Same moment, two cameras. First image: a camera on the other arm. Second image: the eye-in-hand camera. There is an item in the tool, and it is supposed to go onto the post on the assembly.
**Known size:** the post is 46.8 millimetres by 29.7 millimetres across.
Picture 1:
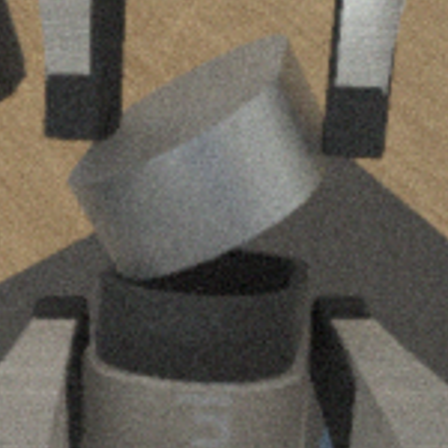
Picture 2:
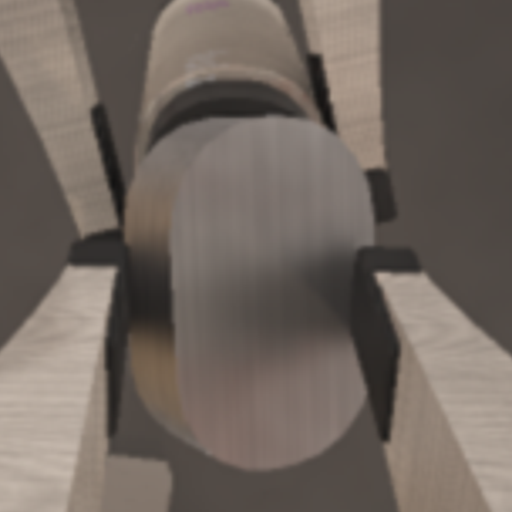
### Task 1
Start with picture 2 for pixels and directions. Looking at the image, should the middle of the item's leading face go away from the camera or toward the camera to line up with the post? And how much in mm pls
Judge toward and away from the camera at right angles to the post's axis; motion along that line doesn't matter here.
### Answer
Toward, 3 mm
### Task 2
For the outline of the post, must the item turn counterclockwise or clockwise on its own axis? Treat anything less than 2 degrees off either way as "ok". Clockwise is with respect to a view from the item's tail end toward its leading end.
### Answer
ok
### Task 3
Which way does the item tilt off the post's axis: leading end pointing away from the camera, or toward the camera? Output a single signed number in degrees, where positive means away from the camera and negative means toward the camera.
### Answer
+14.8
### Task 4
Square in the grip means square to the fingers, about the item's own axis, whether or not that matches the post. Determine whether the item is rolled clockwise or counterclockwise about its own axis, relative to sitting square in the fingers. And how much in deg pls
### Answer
Counterclockwise, 4.4 degrees
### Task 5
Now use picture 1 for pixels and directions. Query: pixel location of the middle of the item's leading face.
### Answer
(226, 193)
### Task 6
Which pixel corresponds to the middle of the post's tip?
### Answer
(209, 268)
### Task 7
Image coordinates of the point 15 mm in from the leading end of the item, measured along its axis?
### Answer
(182, 108)
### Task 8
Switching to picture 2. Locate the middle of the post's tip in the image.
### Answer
(232, 234)
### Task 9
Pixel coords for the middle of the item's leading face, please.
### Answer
(225, 282)
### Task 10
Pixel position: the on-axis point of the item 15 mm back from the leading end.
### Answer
(276, 295)
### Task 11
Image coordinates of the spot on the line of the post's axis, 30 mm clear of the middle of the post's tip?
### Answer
(239, 319)
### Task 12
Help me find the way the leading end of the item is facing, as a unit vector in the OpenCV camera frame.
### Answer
[-0.46, -0.12, 0.88]
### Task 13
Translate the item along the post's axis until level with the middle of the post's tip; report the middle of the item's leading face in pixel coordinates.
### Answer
(223, 251)
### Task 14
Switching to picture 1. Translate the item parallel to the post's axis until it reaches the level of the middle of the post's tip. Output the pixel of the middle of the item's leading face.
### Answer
(221, 266)
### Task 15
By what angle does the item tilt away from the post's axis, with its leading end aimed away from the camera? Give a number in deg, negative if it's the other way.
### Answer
+12.7
